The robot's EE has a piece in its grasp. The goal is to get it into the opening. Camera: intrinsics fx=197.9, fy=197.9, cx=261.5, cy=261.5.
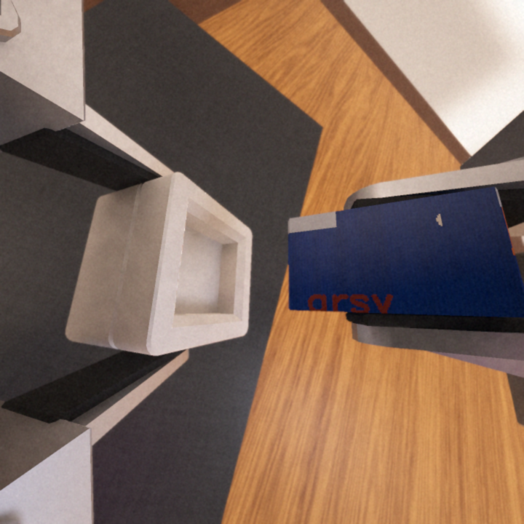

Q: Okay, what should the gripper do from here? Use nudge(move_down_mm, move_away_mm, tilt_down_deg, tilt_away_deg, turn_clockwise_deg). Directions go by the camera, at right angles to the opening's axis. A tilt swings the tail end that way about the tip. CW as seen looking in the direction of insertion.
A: nudge(-1.0, 0.1, 0, 0, 0)

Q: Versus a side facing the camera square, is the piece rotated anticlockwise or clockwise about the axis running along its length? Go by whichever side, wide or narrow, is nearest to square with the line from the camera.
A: clockwise

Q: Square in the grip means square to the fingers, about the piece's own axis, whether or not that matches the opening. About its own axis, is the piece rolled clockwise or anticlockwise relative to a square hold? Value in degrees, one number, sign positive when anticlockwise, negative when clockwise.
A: 0

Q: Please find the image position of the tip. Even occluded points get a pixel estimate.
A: (298, 270)

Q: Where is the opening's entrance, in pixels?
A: (220, 269)

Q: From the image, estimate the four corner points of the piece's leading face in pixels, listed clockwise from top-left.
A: (287, 218), (305, 245), (307, 310), (287, 310)

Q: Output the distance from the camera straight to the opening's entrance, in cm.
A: 4.7 cm

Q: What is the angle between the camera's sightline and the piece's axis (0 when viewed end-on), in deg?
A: 77

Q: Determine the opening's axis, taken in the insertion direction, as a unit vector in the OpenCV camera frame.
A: [-0.92, 0.06, 0.39]

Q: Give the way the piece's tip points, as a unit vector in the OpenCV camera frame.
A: [-0.92, 0.07, 0.39]

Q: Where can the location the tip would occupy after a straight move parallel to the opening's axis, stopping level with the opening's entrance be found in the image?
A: (220, 274)
